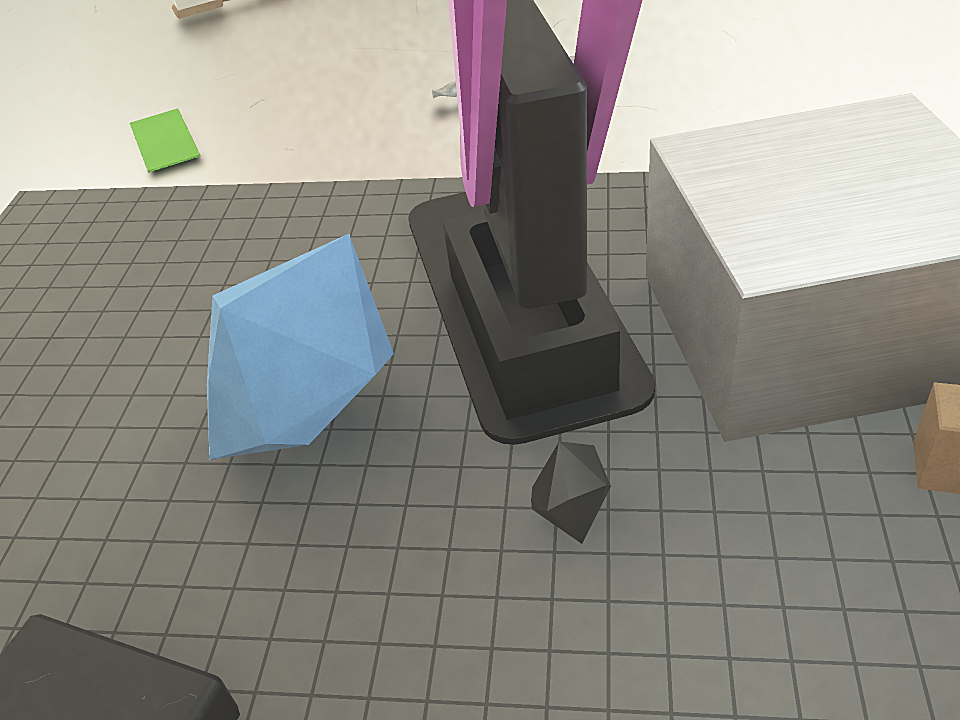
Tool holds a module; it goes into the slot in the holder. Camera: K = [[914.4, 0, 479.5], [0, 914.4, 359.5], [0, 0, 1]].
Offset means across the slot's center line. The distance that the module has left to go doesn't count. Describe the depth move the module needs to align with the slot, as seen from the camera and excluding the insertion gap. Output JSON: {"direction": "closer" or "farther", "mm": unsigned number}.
{"direction": "farther", "mm": 9.3}
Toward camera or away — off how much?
9.3 mm toward the camera.
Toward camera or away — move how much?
9.3 mm away from the camera.
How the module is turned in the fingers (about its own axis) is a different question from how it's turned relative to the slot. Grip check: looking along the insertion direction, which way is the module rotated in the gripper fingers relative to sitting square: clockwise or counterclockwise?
Clockwise
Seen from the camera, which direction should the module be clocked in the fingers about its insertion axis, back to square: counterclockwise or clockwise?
counterclockwise
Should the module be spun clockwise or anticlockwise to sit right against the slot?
anticlockwise
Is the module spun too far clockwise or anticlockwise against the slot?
clockwise
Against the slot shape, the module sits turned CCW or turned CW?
CW
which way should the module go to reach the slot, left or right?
left
